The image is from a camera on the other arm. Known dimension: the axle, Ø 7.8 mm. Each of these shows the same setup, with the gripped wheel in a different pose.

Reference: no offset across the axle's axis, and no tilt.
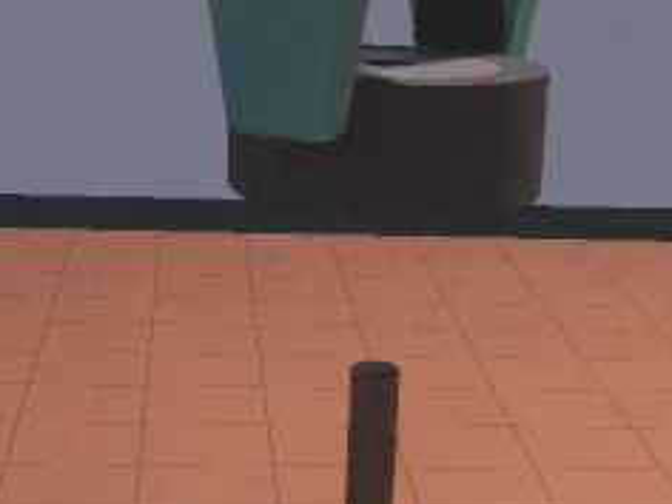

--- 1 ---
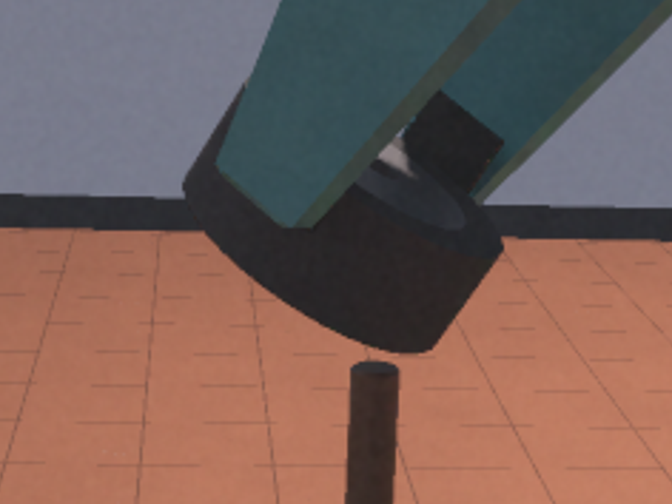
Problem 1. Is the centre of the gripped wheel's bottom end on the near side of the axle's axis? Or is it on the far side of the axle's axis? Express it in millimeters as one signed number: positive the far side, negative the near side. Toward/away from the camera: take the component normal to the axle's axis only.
6.7
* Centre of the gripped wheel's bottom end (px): [310, 262]
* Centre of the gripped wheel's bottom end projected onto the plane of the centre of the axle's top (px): [307, 351]
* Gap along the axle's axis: 14.7 mm

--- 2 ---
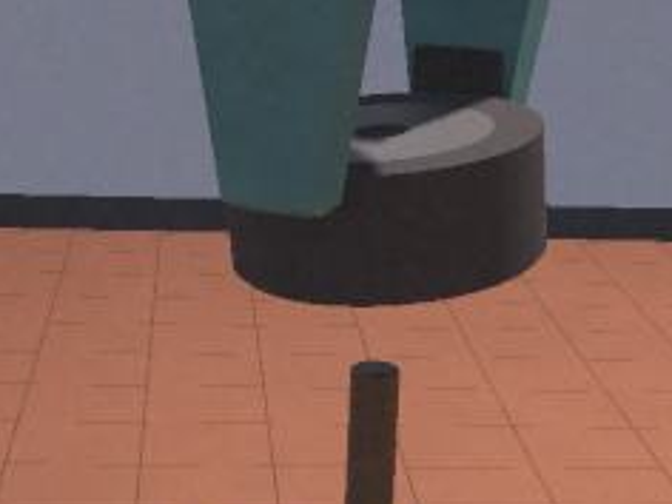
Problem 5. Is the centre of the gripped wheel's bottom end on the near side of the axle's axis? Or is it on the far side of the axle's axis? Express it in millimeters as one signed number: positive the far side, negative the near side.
-4.1
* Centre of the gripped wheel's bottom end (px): [389, 254]
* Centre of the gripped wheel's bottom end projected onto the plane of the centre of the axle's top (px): [383, 374]
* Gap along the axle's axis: 18.9 mm

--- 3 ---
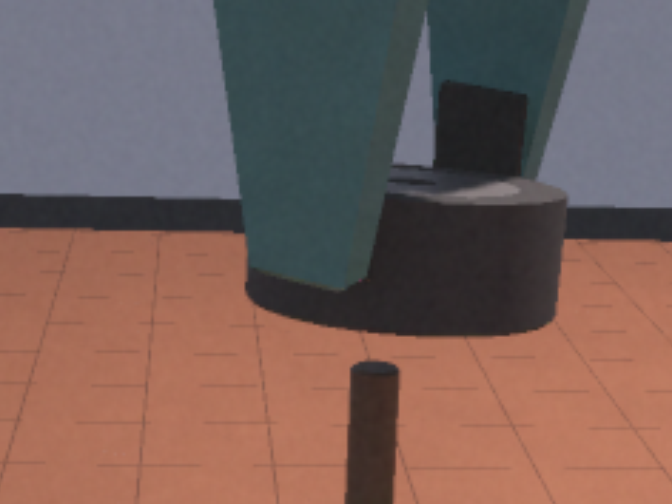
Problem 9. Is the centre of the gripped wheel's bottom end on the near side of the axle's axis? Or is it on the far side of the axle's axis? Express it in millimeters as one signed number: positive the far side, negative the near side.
-3.0
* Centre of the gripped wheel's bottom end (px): [399, 305]
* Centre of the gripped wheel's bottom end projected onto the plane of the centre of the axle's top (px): [396, 373]
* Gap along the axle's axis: 10.7 mm

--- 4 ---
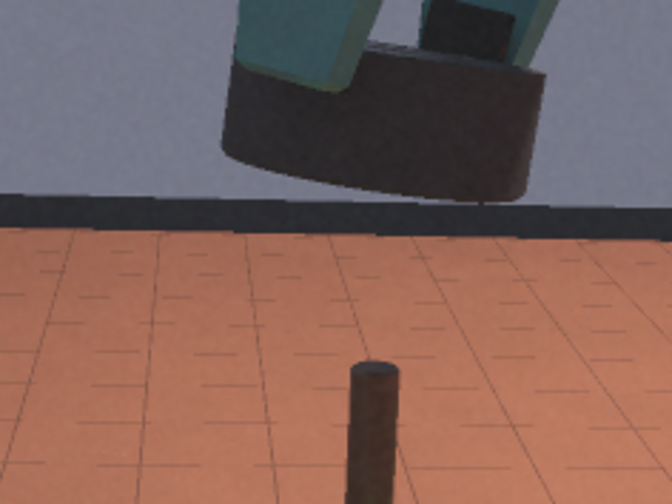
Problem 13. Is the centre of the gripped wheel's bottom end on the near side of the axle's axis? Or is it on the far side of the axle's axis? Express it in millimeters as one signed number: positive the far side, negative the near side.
5.3
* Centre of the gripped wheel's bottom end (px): [372, 174]
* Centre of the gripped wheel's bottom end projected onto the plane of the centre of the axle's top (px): [364, 356]
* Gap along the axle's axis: 29.3 mm

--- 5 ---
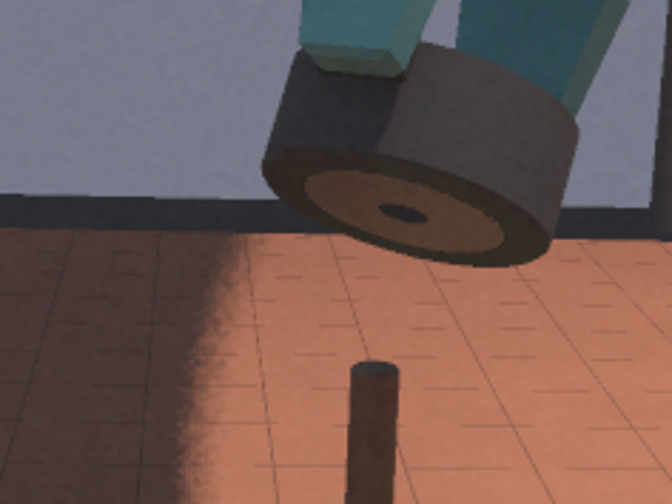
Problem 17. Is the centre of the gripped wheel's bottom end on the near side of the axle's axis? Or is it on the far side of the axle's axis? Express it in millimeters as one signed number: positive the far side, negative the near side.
10.7
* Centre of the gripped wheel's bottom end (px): [403, 213]
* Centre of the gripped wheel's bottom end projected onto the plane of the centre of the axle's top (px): [396, 348]
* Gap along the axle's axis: 22.3 mm

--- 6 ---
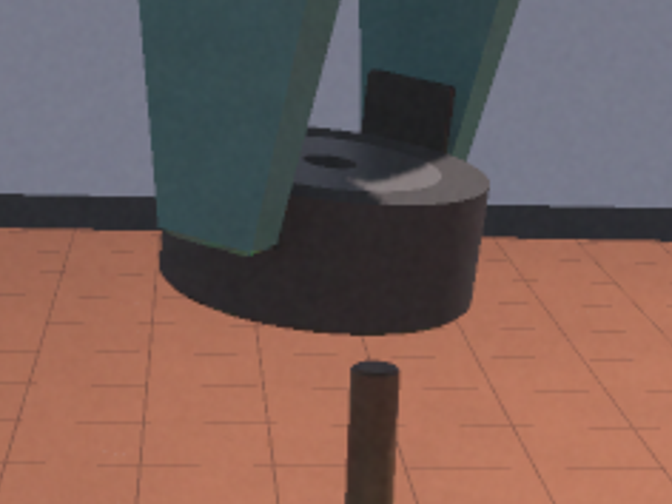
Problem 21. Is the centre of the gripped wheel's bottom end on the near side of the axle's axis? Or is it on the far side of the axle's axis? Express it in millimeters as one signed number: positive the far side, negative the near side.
-5.3
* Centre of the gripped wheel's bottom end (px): [315, 285]
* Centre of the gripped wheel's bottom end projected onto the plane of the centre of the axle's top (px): [312, 373]
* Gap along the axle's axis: 14.0 mm

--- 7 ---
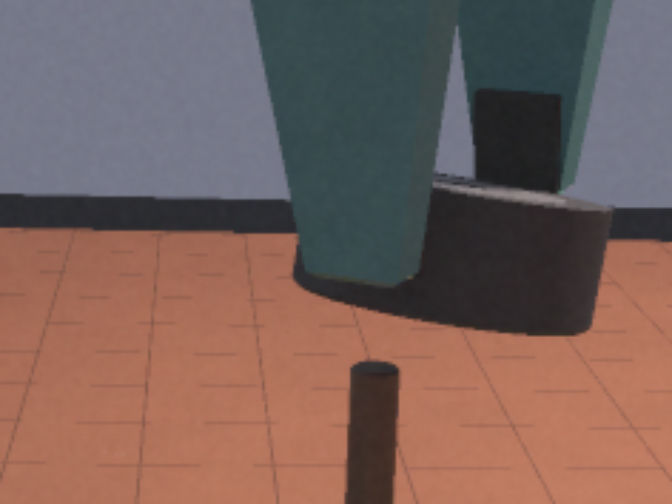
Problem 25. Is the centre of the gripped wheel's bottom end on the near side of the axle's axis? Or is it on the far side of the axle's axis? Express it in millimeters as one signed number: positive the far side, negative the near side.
4.6
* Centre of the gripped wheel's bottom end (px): [440, 304]
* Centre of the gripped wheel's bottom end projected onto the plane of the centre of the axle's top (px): [437, 361]
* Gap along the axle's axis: 9.2 mm
